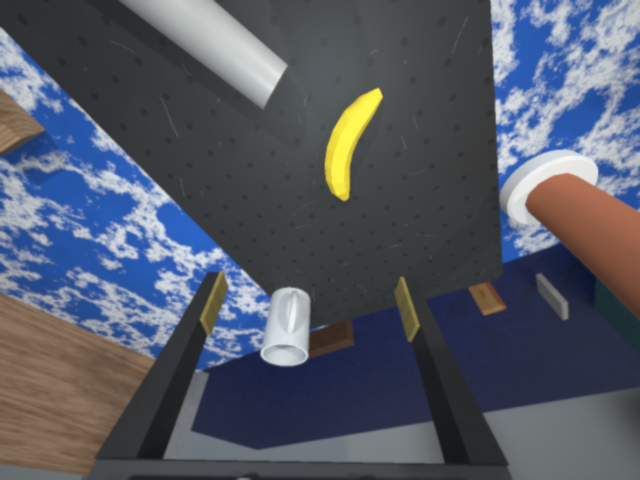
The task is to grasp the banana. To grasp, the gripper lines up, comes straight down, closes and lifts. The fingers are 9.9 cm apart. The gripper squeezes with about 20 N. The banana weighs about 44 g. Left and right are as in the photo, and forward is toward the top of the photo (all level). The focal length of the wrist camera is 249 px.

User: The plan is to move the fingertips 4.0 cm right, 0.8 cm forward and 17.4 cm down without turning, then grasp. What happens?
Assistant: It's held firmly, and lifts cleanly.

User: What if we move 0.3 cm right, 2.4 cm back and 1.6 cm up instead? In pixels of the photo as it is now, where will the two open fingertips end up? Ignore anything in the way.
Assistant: (233, 327) and (400, 332)

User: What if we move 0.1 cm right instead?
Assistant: (227, 279) and (398, 284)

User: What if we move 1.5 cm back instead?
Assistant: (232, 295) and (392, 300)

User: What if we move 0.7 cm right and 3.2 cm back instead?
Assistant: (249, 311) and (398, 316)

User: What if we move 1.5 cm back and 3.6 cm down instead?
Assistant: (246, 255) and (381, 260)

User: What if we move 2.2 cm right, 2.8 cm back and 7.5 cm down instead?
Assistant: (283, 236) and (395, 240)

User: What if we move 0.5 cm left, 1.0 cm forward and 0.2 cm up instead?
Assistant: (210, 269) and (391, 275)

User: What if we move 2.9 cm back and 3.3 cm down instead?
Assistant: (248, 271) and (379, 275)
